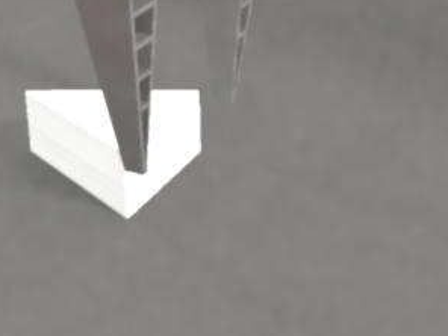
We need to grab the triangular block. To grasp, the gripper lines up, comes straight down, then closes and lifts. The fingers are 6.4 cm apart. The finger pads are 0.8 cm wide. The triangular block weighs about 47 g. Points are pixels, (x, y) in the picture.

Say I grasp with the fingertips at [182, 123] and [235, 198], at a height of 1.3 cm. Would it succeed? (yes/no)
no
